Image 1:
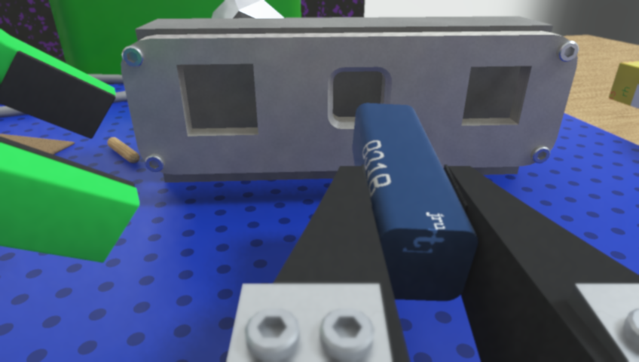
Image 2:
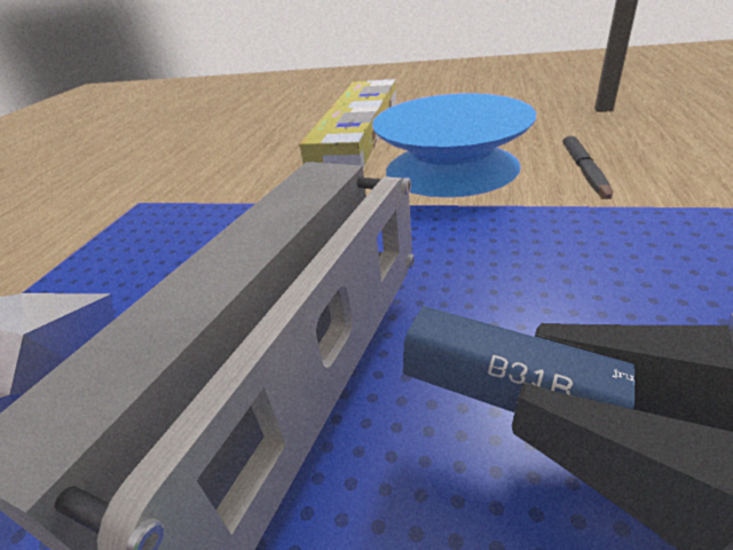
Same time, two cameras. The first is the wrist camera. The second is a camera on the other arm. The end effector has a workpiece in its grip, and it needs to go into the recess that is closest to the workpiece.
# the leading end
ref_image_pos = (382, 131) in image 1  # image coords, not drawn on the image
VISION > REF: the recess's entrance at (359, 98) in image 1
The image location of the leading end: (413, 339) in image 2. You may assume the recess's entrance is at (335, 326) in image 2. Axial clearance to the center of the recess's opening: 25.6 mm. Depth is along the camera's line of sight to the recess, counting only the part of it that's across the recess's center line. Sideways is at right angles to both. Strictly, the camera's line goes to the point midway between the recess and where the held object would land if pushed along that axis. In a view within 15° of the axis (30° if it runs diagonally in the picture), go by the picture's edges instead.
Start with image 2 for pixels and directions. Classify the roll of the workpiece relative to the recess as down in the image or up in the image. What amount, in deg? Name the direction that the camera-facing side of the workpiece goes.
up, 2.9 deg
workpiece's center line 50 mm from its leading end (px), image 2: (581, 392)
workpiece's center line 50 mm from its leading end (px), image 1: (413, 232)
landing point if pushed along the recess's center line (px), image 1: (370, 105)
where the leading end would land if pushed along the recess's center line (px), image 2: (342, 323)
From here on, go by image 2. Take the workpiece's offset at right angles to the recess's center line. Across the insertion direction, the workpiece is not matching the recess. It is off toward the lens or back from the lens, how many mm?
Back from the lens, 4.7 mm.
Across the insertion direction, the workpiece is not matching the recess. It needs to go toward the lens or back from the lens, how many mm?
Toward the lens, 4.7 mm.
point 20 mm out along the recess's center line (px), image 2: (392, 338)
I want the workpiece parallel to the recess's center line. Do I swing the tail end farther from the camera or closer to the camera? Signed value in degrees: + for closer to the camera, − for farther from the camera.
+1.0
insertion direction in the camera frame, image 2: [-0.91, -0.16, 0.37]
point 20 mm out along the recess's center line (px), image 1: (367, 117)
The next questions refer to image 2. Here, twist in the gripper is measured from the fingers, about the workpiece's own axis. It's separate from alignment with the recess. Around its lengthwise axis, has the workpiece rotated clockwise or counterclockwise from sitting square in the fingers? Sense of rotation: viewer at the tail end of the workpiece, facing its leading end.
clockwise
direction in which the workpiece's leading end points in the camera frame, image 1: [0.00, -0.53, 0.85]
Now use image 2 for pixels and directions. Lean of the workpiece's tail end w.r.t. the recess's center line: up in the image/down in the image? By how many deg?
down, 4.7 deg
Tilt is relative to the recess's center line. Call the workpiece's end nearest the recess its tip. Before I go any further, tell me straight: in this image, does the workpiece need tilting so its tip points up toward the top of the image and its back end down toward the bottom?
No
